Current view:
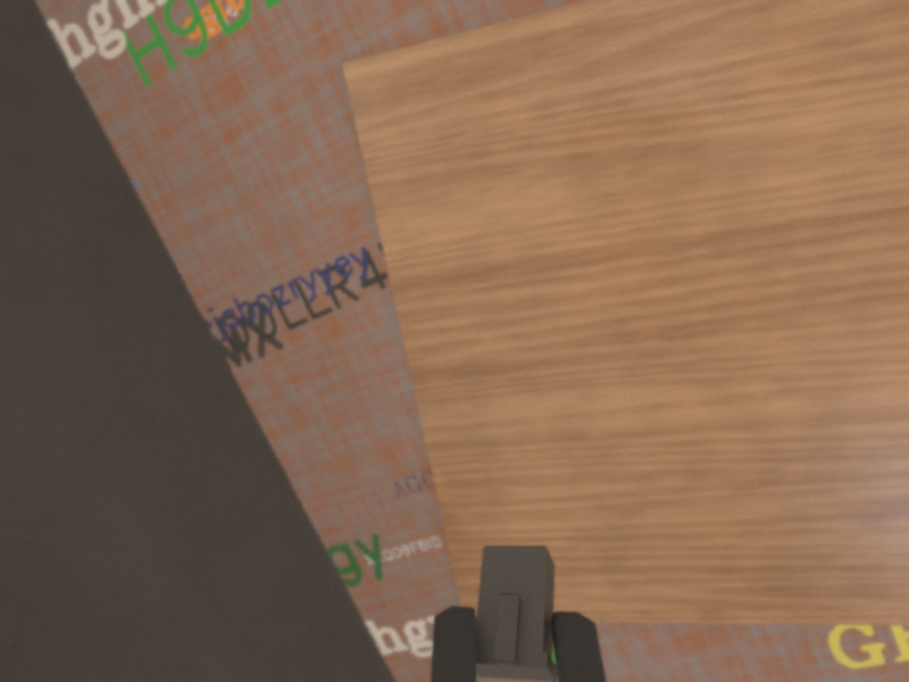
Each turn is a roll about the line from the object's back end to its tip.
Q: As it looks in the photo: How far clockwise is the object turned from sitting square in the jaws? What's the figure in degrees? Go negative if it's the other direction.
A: -18.8

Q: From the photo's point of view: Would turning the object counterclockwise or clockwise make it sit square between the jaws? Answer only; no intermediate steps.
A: clockwise

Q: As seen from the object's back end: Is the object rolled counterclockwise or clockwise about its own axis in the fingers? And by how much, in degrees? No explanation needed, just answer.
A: 18.8 degrees counterclockwise

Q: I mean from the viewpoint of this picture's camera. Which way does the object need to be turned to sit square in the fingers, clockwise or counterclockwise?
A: clockwise
